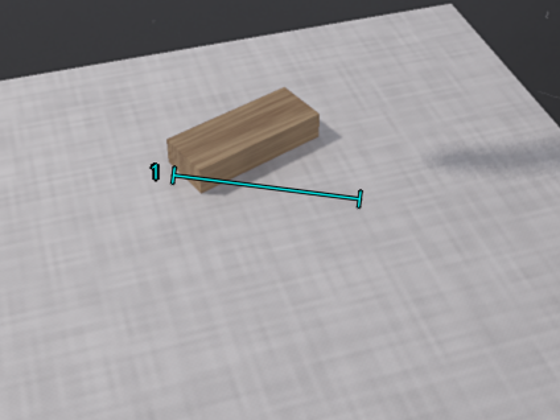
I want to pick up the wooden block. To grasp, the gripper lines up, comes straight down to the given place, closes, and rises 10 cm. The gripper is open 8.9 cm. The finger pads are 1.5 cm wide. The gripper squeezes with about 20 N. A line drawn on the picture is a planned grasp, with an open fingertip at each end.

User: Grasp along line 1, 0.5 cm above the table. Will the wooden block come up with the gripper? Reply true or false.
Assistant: false
